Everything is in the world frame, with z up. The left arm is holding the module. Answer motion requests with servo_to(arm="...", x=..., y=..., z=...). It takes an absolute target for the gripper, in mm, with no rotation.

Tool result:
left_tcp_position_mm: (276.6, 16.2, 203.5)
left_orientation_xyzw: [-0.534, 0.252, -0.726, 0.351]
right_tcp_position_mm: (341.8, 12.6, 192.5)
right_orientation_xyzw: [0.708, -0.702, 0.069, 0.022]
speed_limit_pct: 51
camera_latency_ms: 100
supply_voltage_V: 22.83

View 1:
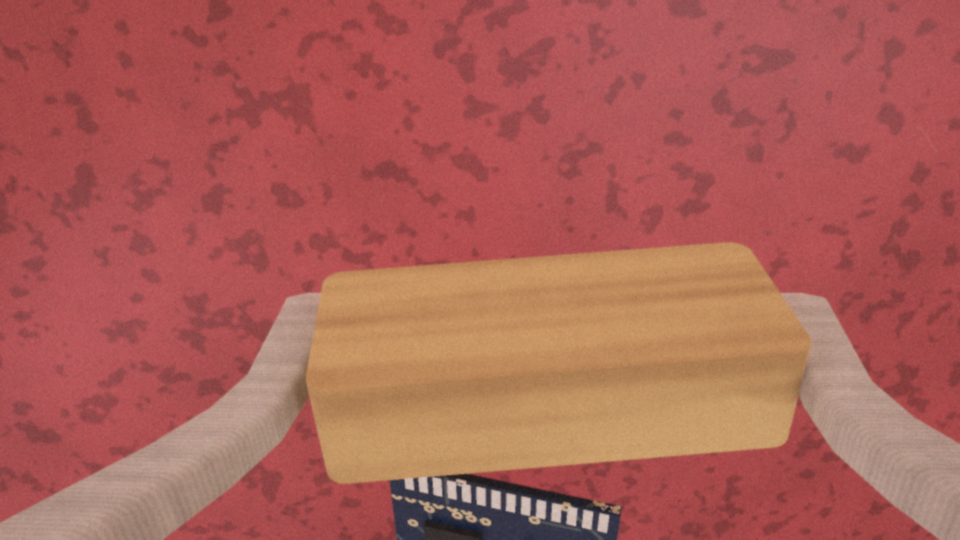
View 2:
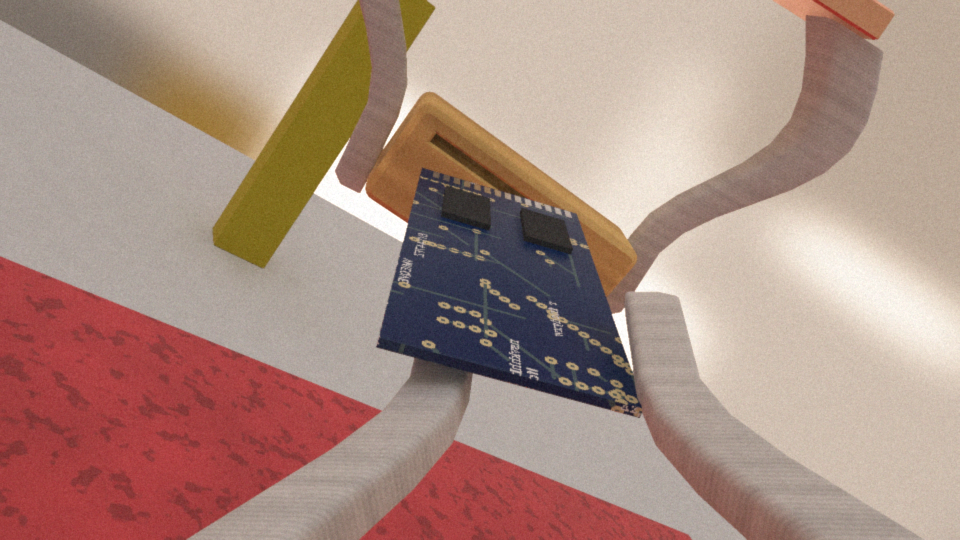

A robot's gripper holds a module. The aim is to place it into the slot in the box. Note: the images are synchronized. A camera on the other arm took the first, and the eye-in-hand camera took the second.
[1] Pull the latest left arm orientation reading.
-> [-0.534, 0.252, -0.726, 0.351]
